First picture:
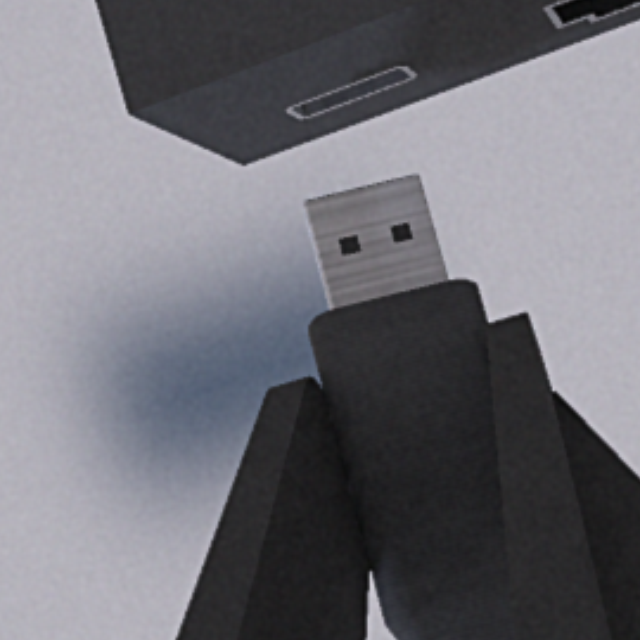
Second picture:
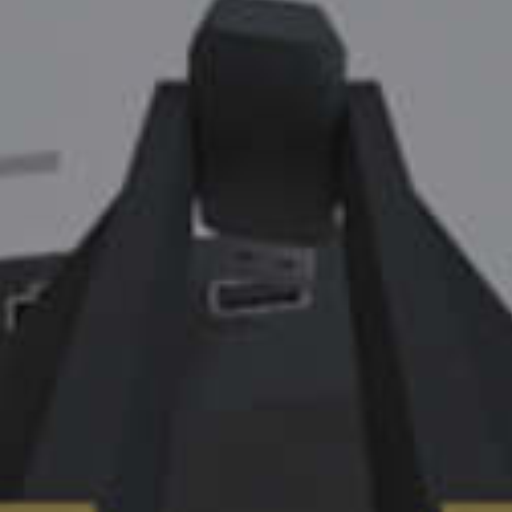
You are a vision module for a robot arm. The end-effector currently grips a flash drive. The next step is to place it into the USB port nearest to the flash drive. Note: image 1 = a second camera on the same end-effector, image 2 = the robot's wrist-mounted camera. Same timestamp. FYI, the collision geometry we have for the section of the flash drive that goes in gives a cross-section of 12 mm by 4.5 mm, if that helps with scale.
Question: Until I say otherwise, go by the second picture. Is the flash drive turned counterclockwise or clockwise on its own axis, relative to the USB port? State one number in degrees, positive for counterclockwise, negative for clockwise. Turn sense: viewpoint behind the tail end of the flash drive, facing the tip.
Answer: -19
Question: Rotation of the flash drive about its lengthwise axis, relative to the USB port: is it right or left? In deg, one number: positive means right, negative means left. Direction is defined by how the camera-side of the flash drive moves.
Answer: -19
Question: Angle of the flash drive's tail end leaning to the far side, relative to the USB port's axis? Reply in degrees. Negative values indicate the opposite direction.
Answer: -7
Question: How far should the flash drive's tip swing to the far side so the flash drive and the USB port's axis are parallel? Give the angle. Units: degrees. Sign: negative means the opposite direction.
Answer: -7
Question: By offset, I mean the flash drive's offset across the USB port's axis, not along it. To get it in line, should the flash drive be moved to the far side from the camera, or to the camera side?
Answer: To the far side from the camera, 5.6 mm.
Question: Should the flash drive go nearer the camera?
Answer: No
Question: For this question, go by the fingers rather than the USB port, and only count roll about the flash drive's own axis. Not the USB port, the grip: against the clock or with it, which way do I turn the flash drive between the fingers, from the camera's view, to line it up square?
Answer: against
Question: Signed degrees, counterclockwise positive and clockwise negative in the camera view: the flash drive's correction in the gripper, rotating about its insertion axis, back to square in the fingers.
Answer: 12°
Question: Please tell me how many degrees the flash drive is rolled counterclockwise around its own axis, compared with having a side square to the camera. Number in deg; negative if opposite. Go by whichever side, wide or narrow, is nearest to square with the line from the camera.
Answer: -12
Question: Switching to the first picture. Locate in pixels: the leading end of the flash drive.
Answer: (361, 193)
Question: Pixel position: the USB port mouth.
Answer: (351, 92)
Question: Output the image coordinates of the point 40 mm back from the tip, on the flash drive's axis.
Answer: (465, 576)
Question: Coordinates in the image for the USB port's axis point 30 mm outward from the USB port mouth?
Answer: (433, 365)
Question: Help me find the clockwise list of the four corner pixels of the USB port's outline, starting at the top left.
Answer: (290, 108), (399, 67), (412, 77), (304, 117)
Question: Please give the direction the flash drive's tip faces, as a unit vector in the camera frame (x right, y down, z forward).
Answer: [-0.26, -0.95, 0.19]
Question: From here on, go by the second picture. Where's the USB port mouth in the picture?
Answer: (259, 294)
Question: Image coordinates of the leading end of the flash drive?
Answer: (268, 270)
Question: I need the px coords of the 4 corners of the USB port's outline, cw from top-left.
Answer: (214, 286), (299, 276), (304, 302), (217, 312)
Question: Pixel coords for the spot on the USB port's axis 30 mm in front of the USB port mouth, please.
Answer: (254, 144)
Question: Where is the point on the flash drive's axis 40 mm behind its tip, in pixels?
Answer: (267, 69)
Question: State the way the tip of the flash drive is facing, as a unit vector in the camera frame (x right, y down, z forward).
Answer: [0.00, 0.63, 0.78]
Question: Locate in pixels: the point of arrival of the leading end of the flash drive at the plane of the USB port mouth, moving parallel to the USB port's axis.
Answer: (269, 325)
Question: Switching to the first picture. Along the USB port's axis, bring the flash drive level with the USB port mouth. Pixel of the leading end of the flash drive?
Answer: (328, 83)
